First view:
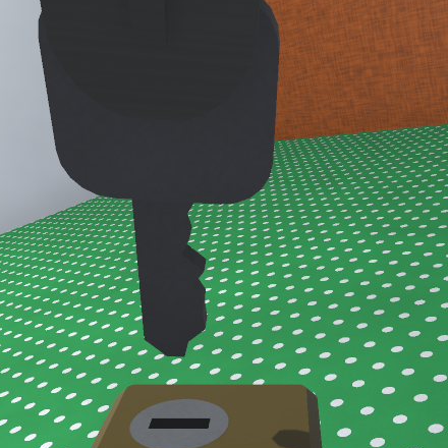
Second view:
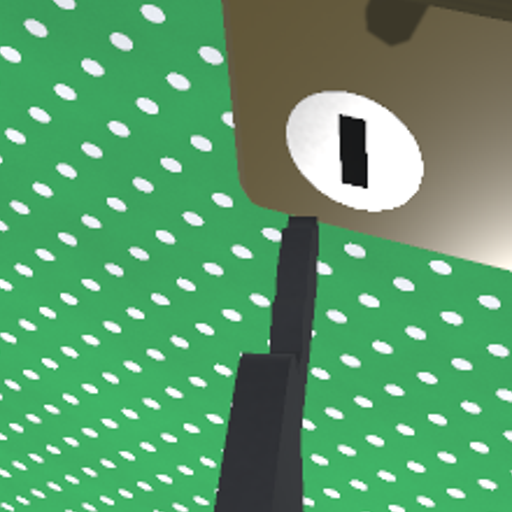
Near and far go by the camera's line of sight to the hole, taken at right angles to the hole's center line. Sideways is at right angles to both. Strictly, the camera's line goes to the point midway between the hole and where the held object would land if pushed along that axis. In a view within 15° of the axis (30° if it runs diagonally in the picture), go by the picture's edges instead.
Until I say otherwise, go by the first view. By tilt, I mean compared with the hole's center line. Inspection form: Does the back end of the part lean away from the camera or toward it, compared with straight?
The back end leans 20° toward the camera.
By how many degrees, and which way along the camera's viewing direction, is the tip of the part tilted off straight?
20° away from the camera
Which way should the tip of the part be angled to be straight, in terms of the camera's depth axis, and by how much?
Toward the camera, 20°
